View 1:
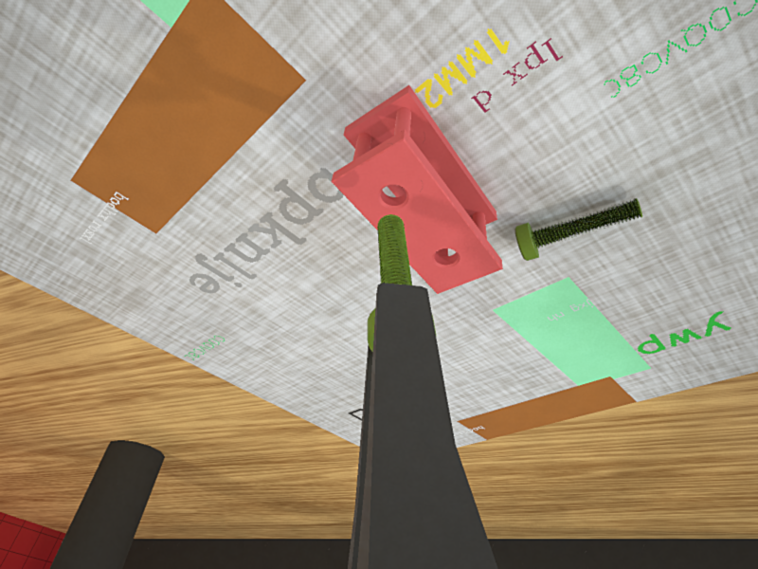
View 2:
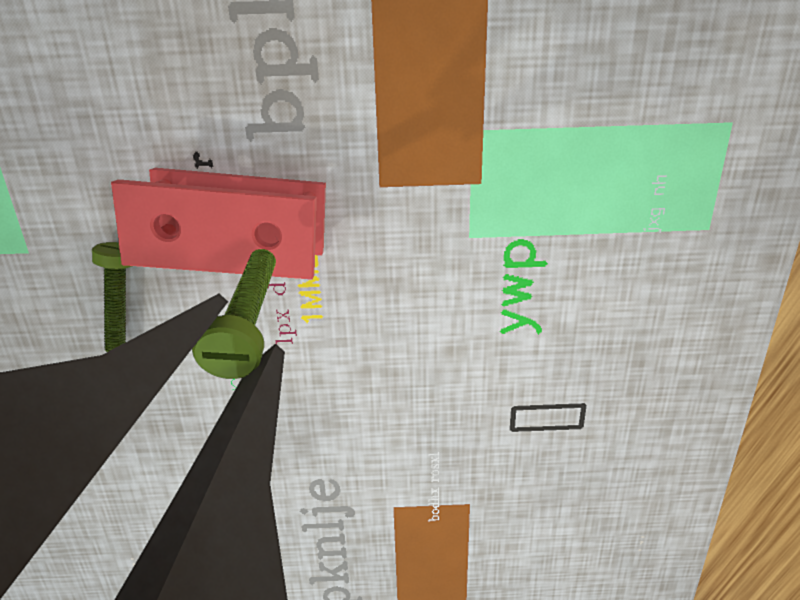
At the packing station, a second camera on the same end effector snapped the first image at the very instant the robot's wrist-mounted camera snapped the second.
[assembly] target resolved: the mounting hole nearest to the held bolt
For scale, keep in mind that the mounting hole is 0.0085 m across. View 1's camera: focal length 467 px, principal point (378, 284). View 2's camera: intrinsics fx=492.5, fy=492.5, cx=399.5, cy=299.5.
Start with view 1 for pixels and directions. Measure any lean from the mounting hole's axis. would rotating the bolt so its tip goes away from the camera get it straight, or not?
no

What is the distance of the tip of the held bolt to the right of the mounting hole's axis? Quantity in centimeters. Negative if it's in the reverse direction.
0.0

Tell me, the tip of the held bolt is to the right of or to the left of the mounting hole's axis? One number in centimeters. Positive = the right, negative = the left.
0.0

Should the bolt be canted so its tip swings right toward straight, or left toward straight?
Right

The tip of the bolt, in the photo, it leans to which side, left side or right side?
left

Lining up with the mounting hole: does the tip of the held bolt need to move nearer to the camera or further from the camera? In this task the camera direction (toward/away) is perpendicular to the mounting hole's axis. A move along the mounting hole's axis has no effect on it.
further

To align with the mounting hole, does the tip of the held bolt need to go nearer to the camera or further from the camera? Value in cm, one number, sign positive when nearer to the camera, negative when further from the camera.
-0.4
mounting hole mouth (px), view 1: (393, 197)
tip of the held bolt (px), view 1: (390, 225)
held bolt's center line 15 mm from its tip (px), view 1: (393, 256)
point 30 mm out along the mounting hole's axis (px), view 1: (385, 264)
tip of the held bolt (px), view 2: (263, 259)
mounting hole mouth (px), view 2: (266, 235)
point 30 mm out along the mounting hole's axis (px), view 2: (242, 264)
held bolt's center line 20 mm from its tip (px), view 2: (249, 295)
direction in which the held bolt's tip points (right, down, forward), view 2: [-0.04, -0.55, 0.83]
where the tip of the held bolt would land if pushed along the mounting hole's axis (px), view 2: (275, 243)
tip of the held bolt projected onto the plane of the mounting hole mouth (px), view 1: (394, 187)

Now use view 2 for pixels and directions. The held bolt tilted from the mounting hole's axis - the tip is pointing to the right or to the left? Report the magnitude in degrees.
1 deg left

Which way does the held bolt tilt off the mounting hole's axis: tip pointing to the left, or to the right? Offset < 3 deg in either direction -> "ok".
ok

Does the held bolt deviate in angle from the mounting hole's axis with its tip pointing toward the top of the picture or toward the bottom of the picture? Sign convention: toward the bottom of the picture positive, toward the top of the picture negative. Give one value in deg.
-11

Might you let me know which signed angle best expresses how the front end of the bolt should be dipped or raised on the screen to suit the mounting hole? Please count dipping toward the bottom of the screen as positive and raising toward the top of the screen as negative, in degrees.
+11°
